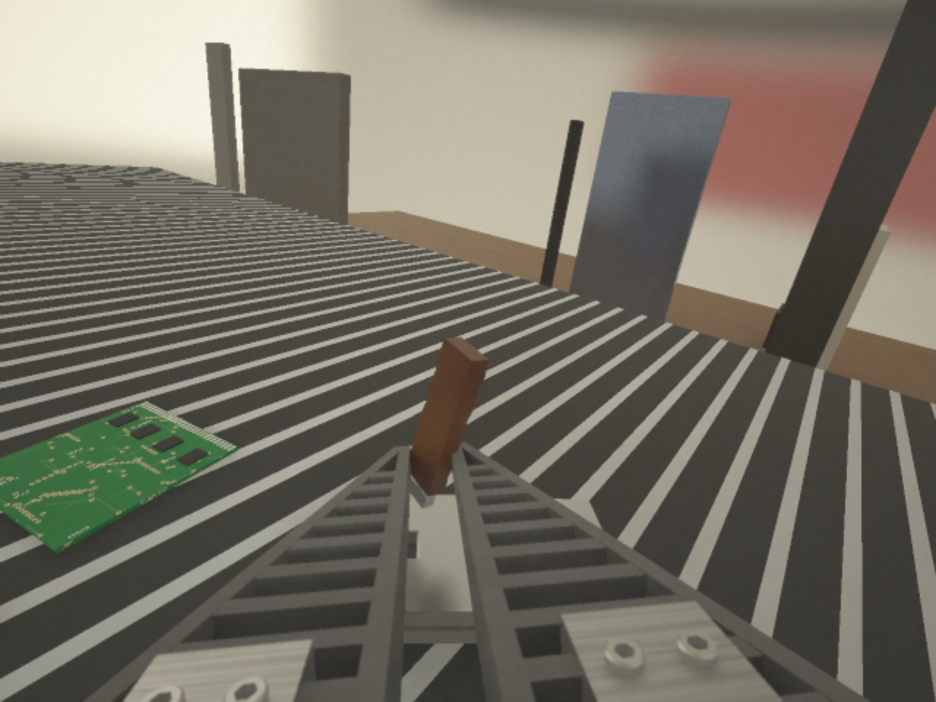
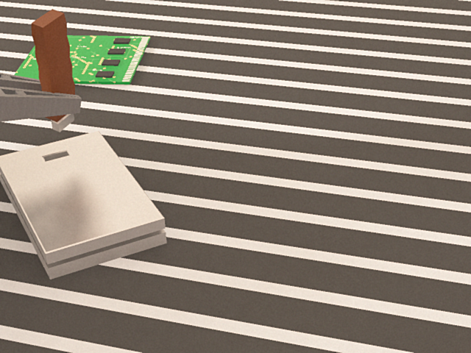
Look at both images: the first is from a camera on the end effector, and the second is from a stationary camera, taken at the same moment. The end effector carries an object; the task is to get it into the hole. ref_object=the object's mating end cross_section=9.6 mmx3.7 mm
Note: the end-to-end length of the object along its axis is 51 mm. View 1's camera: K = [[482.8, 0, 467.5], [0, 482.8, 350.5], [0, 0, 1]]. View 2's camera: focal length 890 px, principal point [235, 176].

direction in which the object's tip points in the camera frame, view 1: [-0.28, 0.87, 0.40]
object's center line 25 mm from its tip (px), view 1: [440, 429]
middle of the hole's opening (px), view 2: [56, 155]
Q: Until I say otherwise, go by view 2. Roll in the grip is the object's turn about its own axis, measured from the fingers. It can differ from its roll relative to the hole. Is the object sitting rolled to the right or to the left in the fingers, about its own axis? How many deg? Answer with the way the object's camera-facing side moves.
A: right, 31.3 degrees
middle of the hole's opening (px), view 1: [410, 543]
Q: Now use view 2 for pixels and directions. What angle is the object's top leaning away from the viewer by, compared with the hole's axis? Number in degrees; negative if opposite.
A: -9.4
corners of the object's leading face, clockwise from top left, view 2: [53, 129], [67, 117], [74, 120], [59, 132]
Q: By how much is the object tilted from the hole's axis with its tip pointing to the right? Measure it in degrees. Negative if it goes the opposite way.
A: -0.3
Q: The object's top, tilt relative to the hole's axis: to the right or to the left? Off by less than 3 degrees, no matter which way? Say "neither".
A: neither
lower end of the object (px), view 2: [63, 124]
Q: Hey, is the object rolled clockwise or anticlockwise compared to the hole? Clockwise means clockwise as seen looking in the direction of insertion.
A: anticlockwise
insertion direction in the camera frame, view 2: [0.03, 0.84, 0.54]
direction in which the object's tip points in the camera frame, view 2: [-0.01, 0.75, 0.66]
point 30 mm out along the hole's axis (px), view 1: [418, 462]
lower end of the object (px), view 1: [419, 496]
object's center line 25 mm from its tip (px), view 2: [56, 74]
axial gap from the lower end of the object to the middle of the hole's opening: 14 mm
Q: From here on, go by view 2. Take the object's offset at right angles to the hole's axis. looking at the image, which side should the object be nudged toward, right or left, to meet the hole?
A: left
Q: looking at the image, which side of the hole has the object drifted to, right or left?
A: right
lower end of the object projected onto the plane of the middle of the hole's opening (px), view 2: [68, 154]
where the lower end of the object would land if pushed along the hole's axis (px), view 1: [415, 532]
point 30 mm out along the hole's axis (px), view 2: [45, 91]
